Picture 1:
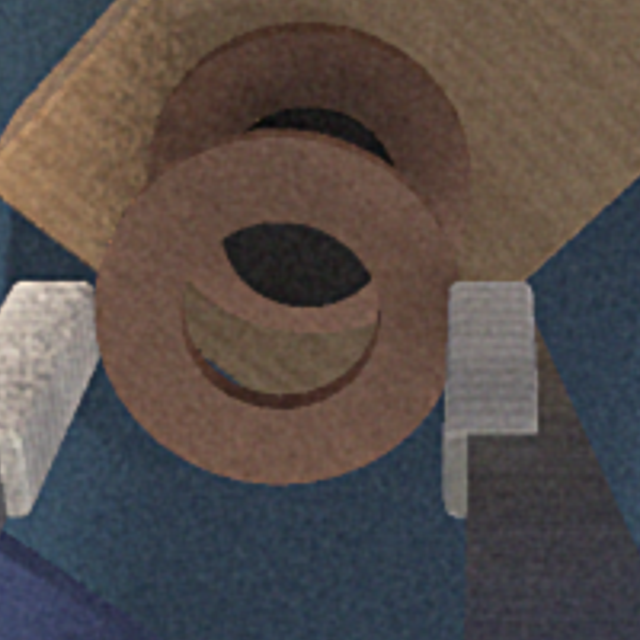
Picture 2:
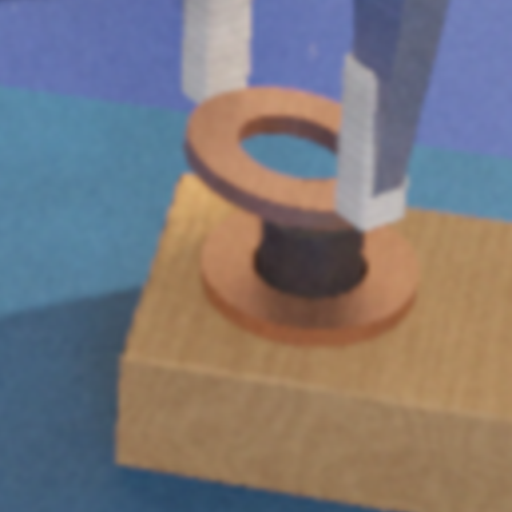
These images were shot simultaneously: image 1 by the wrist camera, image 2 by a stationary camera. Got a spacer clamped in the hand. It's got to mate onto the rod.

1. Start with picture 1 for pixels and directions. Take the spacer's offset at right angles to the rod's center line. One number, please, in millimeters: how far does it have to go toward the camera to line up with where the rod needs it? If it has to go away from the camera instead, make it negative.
+4.2 mm
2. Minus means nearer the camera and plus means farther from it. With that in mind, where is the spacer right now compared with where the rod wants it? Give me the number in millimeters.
+4.2 mm
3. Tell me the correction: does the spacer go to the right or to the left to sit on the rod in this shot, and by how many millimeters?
To the right, 1.5 millimeters
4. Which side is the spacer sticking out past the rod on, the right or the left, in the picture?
left
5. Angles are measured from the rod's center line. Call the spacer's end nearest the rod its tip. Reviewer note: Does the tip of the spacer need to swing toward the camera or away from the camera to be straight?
The tip needs to swing 9° toward the camera.
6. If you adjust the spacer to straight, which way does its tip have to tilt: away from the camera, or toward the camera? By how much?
Toward the camera, 9 degrees
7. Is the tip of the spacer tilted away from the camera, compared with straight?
Yes
